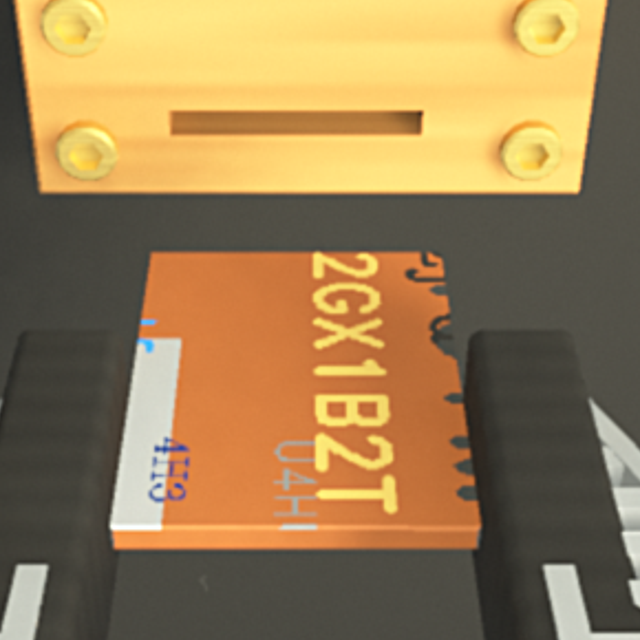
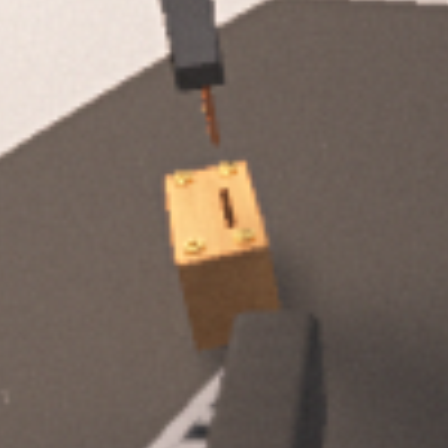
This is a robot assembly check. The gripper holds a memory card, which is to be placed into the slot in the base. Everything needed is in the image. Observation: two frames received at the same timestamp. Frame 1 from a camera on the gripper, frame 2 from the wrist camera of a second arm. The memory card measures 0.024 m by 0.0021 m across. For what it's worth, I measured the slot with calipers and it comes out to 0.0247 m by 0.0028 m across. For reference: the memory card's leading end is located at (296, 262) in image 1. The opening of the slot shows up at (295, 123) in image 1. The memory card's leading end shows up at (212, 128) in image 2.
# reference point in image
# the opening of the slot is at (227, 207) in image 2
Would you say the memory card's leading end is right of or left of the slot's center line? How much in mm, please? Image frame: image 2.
0.0 mm
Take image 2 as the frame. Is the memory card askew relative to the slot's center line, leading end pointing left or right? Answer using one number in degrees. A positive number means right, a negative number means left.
0
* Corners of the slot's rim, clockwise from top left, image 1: (168, 110), (423, 110), (421, 136), (169, 136)
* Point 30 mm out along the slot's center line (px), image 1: (295, 304)
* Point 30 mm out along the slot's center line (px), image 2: (209, 108)
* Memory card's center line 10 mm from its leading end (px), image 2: (206, 94)
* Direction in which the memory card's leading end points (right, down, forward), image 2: [0.07, 0.83, 0.55]
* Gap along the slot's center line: 24.1 mm
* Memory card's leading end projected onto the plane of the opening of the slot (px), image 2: (227, 207)
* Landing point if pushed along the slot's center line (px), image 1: (296, 123)
